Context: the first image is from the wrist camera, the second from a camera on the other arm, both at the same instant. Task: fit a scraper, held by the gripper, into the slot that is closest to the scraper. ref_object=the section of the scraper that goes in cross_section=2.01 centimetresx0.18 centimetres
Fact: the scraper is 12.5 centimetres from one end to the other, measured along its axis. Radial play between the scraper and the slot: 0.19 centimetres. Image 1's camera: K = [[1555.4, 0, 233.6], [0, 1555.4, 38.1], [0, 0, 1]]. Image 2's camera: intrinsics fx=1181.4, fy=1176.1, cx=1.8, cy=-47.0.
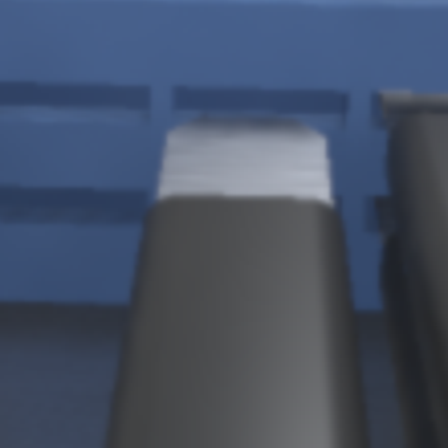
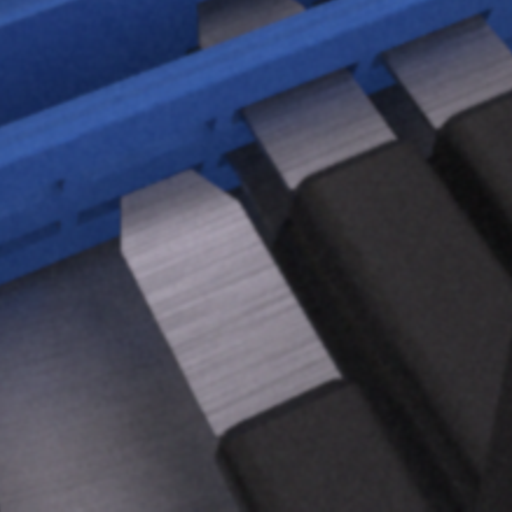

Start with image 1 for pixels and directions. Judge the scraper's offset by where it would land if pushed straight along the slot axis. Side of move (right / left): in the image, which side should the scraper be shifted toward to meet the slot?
Right
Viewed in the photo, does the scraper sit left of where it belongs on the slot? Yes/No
Yes
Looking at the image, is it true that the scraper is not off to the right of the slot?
Yes
